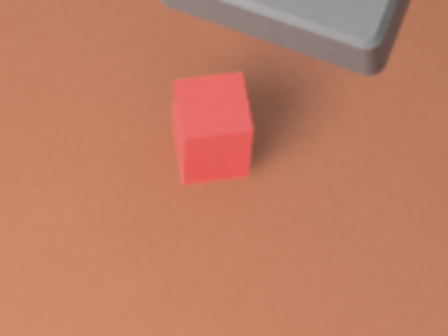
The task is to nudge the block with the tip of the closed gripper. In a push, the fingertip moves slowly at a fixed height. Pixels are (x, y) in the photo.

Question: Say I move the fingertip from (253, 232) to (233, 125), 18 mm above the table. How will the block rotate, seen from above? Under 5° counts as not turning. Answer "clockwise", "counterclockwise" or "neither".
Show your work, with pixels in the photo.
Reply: In the photo, it goes mostly up.
The center of mass is at (211, 129). Projected to the push's height, it's at (212, 123).
The push's line passes right of the center of mass.
Pushing up, right of the center of mass, turns it counterclockwise.
Answer: counterclockwise
